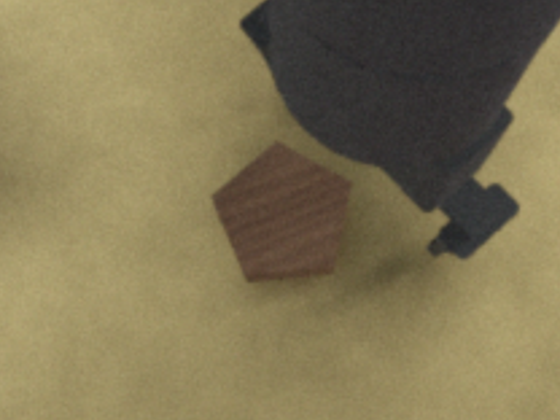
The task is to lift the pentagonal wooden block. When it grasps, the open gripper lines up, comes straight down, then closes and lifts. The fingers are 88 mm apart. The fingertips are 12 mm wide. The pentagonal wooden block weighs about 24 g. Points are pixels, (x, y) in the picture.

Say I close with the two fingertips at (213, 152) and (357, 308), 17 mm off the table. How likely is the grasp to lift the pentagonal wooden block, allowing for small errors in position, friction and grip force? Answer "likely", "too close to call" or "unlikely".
too close to call
